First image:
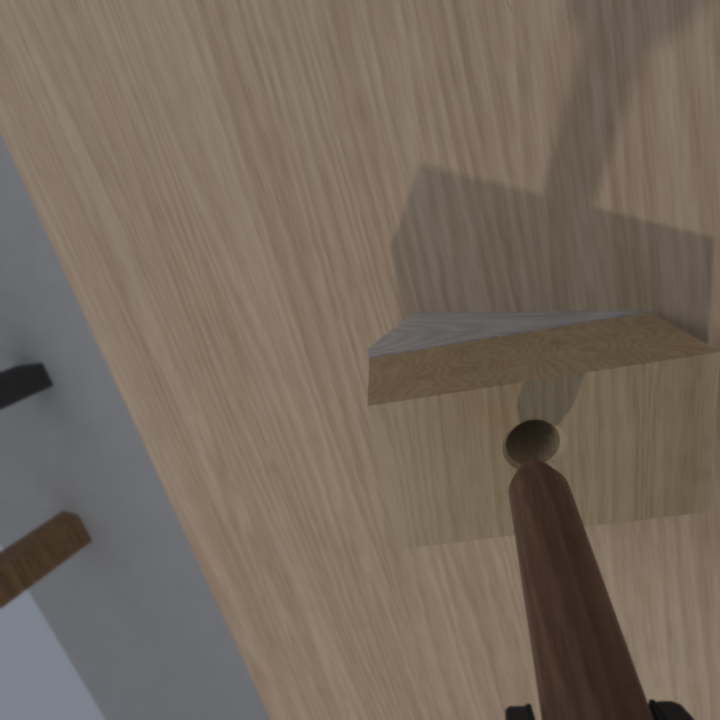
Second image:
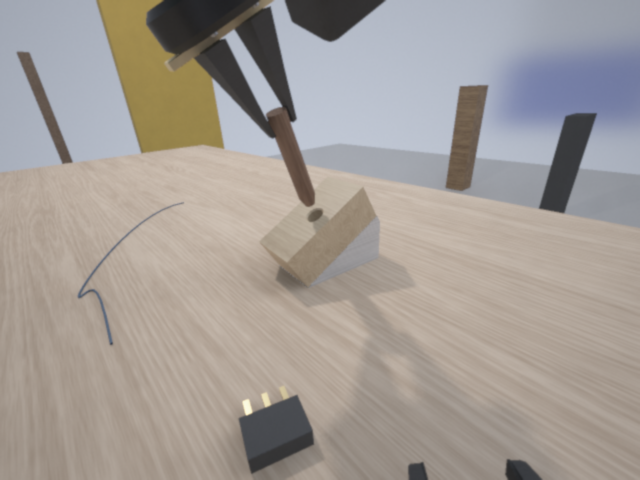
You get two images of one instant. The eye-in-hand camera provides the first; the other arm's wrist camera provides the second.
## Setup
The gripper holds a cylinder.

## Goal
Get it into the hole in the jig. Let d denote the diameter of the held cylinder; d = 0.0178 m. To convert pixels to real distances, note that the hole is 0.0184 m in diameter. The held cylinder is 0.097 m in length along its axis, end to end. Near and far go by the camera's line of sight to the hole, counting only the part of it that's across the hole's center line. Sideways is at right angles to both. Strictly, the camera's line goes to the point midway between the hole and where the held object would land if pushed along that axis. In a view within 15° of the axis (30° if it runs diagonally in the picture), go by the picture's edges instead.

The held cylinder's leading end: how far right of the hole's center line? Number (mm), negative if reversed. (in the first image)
-4.2
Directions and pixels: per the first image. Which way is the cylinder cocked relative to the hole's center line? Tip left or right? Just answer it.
Right
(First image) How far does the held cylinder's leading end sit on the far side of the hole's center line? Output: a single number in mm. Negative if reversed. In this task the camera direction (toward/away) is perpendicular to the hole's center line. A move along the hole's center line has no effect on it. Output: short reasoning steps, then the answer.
The first image: tip at (534, 474), hole at (534, 445)
The second image: tip at (310, 203), hole at (314, 214)
Let g be the gap along the axis, d the offset away from the first image's camera, and s the offset to the right in the first image
s ≈ -4.2 mm
In the first image it looks 8.1 mm out along the axis: 0.58 g + 0.82 d + 0.02 s = 8.1
In the second image it looks 12.2 mm out along the axis: 0.83 g + 0.43 d - 0.35 s = 12.2
Solving: g = 12.2 mm, d = 1.3 mm
Final answer: +1.3
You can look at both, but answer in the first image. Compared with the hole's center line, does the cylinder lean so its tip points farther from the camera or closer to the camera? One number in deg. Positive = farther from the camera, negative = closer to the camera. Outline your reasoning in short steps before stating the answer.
Tip at (534, 474)
50 mm back along its center line: (562, 585)
If it were straight, that would be at (597, 600)
The difference has a component of 23.3 px closer to the camera
At about 3.32 px/mm, that's 23.3 / 3.32 = 7.0 mm
Its tail end leans asin(7.0 / 50) = 8° that way, so its tip points farther from the camera
Final answer: +8
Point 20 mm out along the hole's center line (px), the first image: (553, 480)
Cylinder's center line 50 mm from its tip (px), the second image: (294, 161)
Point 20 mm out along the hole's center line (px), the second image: (305, 201)
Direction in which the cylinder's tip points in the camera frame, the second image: [0.27, 0.69, 0.67]
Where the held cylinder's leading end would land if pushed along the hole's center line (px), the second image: (315, 212)
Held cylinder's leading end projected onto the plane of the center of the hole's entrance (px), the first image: (524, 453)
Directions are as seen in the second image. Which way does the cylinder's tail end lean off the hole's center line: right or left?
Right
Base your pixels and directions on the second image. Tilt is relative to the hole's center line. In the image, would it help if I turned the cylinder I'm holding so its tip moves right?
Yes
